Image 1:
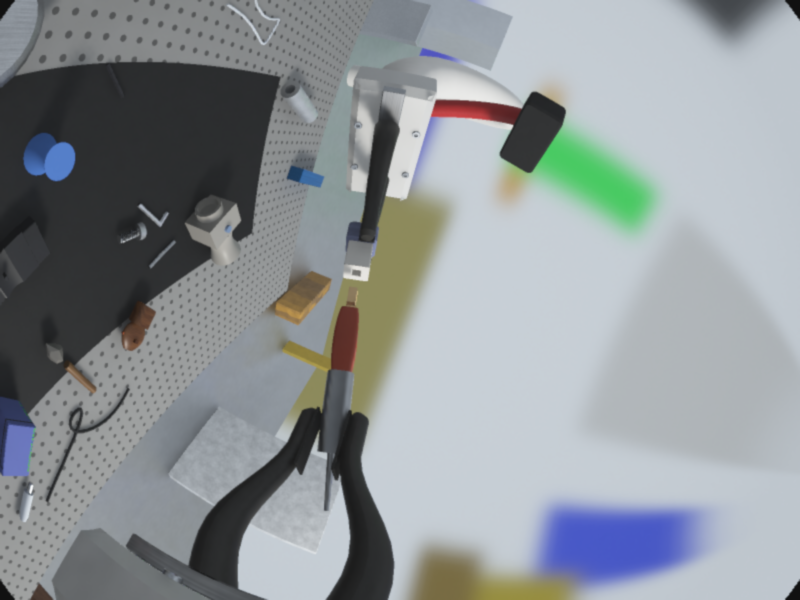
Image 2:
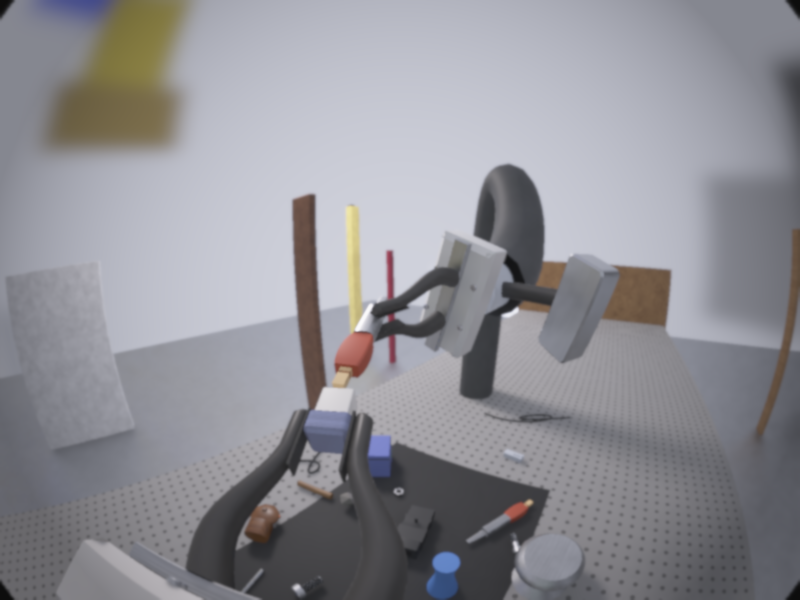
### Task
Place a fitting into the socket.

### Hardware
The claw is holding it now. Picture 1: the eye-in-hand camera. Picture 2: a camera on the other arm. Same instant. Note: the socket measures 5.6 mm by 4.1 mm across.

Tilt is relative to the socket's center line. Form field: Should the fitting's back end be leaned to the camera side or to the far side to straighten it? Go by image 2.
The back end should be leaned 3° to the far side.
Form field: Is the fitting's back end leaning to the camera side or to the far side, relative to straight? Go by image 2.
The back end leans 3° to the camera side.
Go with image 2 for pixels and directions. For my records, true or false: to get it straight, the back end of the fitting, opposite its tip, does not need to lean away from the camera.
False
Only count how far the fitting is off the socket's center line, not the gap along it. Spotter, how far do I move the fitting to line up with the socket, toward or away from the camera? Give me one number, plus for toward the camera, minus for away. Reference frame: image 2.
+1.1 mm
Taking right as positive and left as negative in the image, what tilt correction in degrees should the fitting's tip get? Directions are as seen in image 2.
6°
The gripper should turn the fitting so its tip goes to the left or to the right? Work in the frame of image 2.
So the tip goes to the right.
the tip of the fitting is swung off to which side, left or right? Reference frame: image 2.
left
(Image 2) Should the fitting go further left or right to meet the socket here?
right
